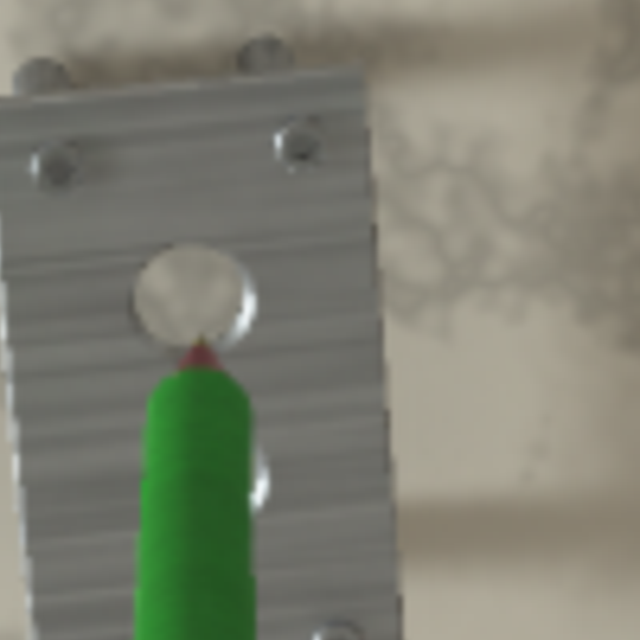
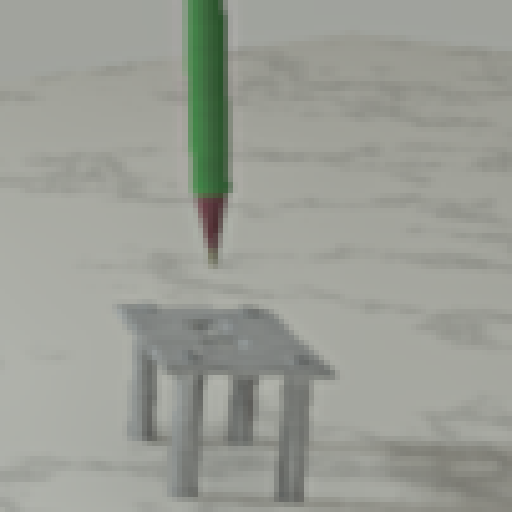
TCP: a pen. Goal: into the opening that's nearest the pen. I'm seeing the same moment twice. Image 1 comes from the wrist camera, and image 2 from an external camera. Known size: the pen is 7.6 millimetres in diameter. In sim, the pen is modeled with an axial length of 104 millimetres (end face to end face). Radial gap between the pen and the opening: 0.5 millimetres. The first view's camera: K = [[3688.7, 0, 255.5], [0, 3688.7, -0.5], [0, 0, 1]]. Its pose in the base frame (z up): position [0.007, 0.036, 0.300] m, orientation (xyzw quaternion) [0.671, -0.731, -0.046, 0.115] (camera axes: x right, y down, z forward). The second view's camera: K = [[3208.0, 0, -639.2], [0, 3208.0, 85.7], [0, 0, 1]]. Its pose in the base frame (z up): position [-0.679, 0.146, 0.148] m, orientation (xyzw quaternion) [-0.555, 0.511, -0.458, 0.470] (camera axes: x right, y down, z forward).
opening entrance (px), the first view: (190, 300)
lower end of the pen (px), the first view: (201, 340)
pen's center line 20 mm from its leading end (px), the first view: (198, 445)
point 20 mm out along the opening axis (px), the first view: (214, 383)
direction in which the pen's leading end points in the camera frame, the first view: [-0.01, -0.28, 0.96]
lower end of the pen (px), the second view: (213, 268)
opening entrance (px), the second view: (210, 325)
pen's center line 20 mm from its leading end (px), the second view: (210, 163)
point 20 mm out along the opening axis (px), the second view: (217, 220)
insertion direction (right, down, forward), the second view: [-0.03, 0.99, 0.14]
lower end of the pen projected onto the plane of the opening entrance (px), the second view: (209, 325)
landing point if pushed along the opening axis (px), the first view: (188, 297)
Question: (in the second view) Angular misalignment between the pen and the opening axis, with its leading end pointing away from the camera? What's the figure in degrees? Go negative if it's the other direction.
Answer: 4
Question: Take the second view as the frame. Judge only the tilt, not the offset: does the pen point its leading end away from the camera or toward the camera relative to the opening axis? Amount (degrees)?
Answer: 4 degrees away
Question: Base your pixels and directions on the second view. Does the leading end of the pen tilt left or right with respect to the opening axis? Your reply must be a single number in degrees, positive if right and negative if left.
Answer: 5
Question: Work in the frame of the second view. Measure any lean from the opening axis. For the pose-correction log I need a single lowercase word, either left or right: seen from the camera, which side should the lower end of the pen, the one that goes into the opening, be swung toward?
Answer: left
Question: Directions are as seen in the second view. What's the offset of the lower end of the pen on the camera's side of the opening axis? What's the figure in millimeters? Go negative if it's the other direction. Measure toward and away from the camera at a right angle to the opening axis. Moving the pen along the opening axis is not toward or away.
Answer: 0
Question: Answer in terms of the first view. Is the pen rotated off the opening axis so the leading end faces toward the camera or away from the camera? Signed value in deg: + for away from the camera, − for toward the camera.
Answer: -2
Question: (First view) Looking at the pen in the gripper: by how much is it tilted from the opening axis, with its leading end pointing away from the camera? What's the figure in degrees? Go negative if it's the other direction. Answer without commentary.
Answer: -2
